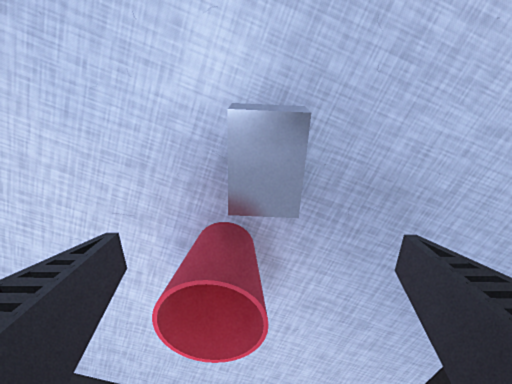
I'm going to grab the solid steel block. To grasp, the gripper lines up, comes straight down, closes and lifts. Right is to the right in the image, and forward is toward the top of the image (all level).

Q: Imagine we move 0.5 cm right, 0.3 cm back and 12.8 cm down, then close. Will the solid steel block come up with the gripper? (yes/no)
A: yes
